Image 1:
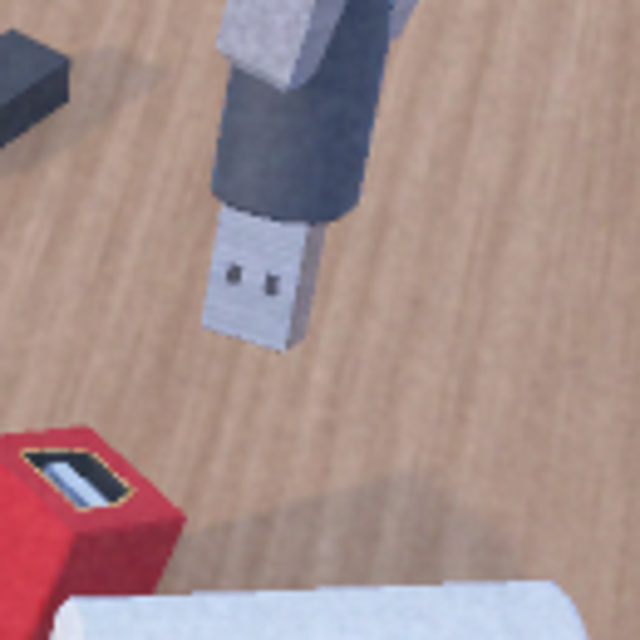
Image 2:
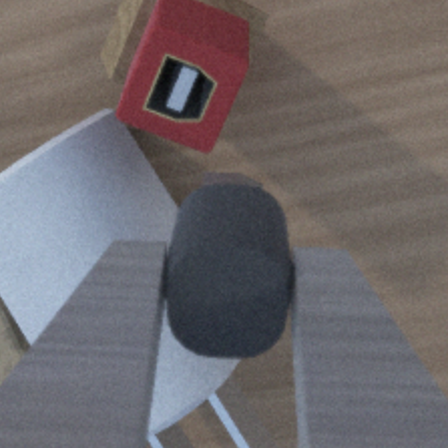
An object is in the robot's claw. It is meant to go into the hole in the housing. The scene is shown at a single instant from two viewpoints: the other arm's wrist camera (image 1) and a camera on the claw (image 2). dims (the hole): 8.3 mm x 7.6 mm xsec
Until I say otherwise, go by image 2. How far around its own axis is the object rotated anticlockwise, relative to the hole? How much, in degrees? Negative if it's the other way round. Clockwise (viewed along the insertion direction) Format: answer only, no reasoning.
20

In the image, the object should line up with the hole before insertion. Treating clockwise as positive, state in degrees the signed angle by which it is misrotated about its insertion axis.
-20°
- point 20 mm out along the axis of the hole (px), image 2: (170, 157)
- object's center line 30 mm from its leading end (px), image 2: (227, 292)

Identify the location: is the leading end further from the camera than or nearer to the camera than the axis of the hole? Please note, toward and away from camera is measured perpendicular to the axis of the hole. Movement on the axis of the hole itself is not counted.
further

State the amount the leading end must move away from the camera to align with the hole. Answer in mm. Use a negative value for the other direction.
-7
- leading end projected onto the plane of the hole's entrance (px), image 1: (187, 493)
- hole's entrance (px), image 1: (81, 476)
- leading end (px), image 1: (259, 331)
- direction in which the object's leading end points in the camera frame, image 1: [-0.10, 0.91, 0.41]
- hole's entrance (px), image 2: (181, 91)
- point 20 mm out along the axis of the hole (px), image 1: (161, 286)
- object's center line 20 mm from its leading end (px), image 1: (299, 111)

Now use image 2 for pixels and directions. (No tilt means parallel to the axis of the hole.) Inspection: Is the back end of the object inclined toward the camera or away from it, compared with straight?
The back end is inclined 13° toward the camera.

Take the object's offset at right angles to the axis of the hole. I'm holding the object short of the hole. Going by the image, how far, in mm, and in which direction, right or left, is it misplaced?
8 mm, right

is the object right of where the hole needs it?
yes
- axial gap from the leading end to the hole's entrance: 17 mm
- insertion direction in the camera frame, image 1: [-0.29, 0.82, 0.50]
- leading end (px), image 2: (232, 204)
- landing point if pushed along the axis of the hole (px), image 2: (234, 142)
